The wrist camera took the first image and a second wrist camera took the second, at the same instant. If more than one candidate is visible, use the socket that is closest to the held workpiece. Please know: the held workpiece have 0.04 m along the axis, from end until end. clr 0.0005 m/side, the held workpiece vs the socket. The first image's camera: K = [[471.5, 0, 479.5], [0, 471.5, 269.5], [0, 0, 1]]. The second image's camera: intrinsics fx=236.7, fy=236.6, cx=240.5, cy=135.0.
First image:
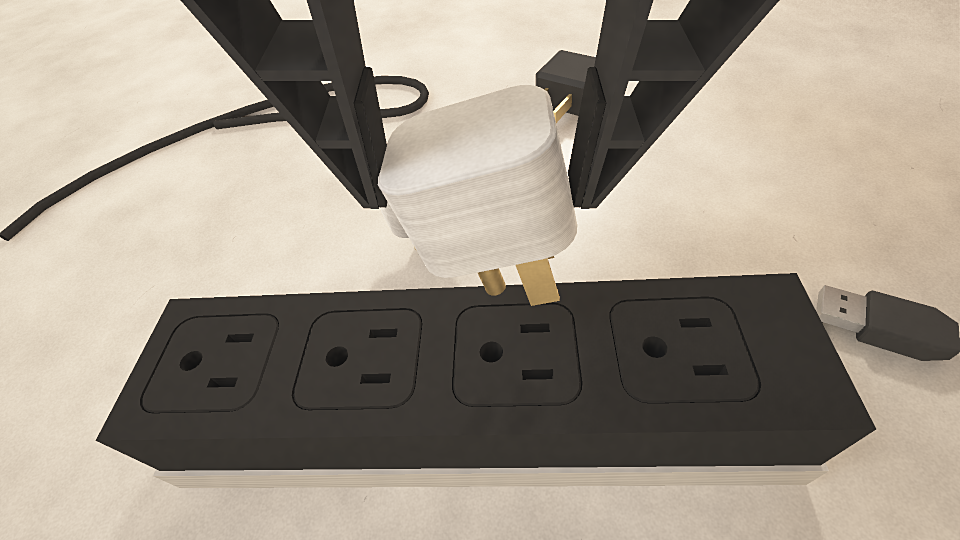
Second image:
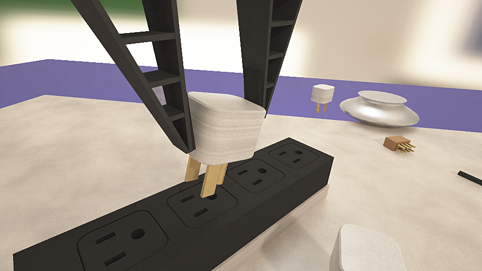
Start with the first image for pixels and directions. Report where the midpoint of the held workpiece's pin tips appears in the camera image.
[521, 283]
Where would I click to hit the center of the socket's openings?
[515, 351]
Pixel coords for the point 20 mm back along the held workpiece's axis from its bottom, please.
[496, 221]
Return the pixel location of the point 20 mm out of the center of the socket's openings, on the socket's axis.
[511, 304]
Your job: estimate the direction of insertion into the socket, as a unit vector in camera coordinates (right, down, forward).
[0.09, 0.62, 0.78]
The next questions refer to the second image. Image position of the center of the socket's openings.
[202, 201]
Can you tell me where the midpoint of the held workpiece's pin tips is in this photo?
[207, 185]
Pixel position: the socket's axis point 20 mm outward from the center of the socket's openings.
[201, 168]
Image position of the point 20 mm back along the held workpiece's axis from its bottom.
[217, 146]
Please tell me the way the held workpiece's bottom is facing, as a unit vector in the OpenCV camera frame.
[-0.25, 0.91, 0.33]
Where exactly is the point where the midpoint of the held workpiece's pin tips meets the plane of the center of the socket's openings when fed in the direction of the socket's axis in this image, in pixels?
[208, 211]
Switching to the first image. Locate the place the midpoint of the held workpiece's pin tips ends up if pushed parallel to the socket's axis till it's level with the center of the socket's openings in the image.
[522, 322]
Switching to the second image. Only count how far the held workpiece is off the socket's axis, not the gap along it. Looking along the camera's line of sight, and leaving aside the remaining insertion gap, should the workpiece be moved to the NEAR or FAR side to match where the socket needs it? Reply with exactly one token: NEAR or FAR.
FAR
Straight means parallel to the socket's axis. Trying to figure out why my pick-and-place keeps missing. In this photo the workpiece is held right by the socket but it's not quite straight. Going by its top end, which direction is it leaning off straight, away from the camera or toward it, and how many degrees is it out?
Away from the camera, 4°
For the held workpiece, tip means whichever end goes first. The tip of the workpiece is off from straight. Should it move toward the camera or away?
away
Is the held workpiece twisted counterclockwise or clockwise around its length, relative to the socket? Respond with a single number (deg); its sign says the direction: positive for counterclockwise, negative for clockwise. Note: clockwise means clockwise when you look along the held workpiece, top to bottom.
+1
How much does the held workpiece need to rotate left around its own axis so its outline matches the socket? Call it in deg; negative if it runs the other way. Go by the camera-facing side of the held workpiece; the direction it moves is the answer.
+1
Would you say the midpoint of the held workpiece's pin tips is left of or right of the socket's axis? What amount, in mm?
2.8 mm right
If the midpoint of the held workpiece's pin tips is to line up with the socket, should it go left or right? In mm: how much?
2.8 mm left
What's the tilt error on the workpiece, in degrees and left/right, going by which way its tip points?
12° left
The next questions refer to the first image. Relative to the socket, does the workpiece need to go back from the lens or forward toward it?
Forward toward the lens, 8.3 mm.
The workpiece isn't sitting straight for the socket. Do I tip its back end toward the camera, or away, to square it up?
Toward
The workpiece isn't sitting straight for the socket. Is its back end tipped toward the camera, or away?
Away
